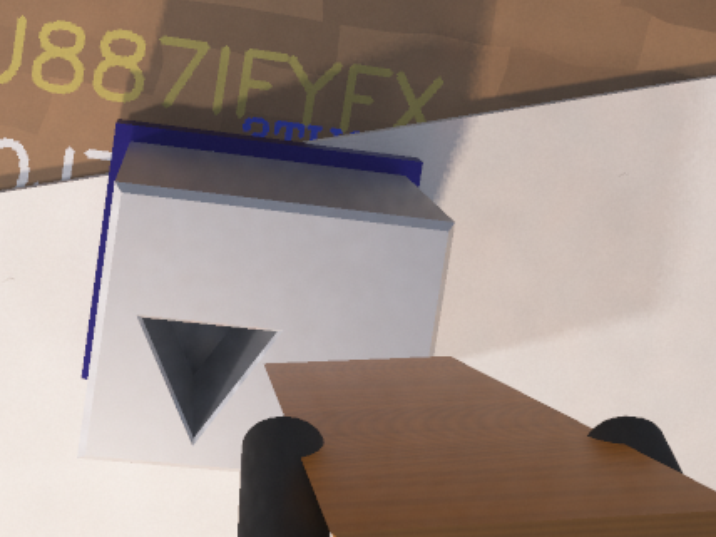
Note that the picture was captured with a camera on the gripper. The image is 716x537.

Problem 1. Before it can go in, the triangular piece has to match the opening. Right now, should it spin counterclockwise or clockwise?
clockwise

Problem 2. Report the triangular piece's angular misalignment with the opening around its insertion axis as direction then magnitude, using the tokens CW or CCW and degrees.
CCW 9

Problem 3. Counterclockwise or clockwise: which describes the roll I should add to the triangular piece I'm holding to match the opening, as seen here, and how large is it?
Clockwise, 9°.

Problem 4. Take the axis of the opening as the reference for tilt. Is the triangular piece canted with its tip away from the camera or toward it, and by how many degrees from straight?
Tip away from the camera, 17°

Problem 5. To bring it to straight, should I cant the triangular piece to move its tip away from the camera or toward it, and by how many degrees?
Tip toward the camera, 17°

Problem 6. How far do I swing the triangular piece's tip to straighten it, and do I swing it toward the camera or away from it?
17°, toward the camera

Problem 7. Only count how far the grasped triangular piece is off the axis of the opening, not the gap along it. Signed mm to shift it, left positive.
20.9 mm

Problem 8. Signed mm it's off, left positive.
-20.9 mm

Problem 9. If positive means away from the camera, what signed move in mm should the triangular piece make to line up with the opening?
+22.3 mm
